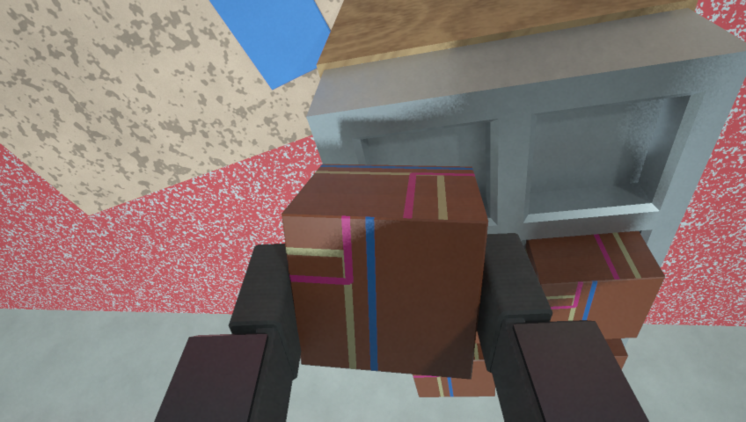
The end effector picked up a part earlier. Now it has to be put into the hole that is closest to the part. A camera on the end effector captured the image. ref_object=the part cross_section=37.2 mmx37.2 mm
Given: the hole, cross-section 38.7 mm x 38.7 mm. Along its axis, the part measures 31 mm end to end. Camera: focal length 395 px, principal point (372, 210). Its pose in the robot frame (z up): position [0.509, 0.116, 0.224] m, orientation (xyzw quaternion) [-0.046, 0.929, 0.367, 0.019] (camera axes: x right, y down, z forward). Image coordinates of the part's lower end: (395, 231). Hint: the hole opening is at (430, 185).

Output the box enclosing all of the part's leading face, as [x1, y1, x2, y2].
[322, 163, 472, 292]
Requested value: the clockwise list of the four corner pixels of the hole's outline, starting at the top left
(359, 143), (491, 125), (491, 221), (382, 231)
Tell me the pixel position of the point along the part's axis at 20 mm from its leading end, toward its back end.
(388, 272)
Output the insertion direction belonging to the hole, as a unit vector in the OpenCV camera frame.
[0.07, -0.68, 0.73]
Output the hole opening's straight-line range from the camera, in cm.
13.1 cm
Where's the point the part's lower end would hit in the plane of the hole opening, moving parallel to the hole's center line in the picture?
(397, 170)
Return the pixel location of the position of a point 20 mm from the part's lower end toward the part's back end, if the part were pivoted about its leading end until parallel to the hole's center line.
(392, 293)
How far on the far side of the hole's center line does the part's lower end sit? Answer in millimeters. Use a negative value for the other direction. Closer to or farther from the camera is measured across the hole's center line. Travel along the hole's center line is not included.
-6
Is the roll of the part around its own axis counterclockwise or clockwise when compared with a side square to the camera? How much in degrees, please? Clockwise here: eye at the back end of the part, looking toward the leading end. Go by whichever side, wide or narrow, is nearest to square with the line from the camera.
9 deg counterclockwise
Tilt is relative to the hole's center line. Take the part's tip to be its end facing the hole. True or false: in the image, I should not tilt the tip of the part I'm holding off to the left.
False
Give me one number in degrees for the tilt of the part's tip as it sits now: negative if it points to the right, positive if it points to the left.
-2°
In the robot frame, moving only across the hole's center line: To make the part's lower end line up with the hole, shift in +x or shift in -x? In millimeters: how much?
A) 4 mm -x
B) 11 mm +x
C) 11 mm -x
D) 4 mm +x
C
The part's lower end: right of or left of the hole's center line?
left
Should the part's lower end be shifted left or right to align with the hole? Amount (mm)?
10 mm right
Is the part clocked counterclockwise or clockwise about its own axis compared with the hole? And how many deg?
8 deg clockwise
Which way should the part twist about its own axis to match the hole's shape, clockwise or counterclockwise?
counterclockwise
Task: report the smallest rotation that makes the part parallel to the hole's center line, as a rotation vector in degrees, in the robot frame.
[-18, -5, 0]
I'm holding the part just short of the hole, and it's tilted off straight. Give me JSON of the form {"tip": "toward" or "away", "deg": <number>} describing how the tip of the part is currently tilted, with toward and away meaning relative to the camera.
{"tip": "away", "deg": 18}
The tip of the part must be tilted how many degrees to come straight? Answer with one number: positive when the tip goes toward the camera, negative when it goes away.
+18°
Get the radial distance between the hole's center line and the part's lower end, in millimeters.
12
